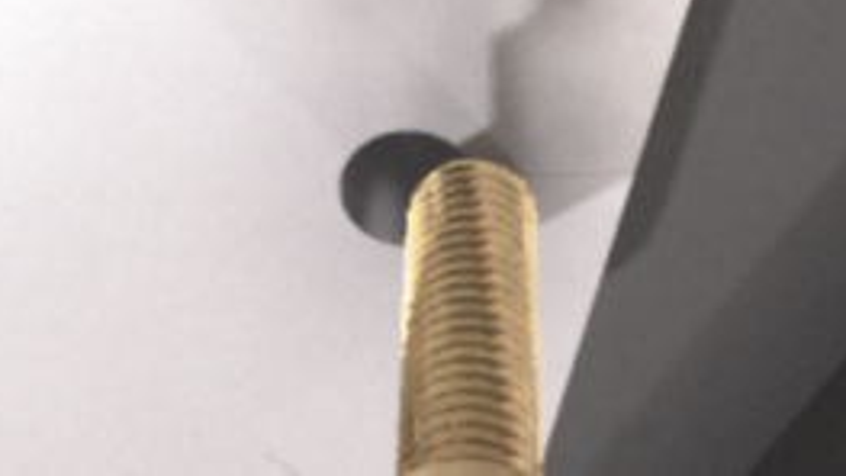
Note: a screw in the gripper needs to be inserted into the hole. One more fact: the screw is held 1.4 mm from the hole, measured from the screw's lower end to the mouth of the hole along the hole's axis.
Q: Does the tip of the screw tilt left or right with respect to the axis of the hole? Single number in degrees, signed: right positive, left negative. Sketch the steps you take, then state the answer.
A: Tip at (472, 209)
20 mm back along its center line: (469, 382)
If it were straight, that would be at (470, 381)
The difference has a component of 0.8 px left
At about 14.18 px/mm, that's 0.8 / 14.18 = 0.1 mm
Its rear end leans asin(0.1 / 20) = 0° that way
Final answer: 0
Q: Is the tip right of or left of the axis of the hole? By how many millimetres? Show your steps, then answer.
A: Tip at (472, 209), hole at (408, 189)
Gap along the axis ≈ 1.4 mm
Pushed straight in, it lands at (472, 198)
Its miss has a component of 64.0 px right
Scale that way ≈ 12.65 px/mm
Offset = 64.0 / 12.65 = 5.1 mm
Final answer: Right, 5.1 mm
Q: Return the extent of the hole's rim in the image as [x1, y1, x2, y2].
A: [338, 130, 477, 246]
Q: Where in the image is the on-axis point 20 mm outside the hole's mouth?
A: (399, 357)
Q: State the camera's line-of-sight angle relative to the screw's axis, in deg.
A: 36 degrees
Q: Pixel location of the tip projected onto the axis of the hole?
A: (407, 200)
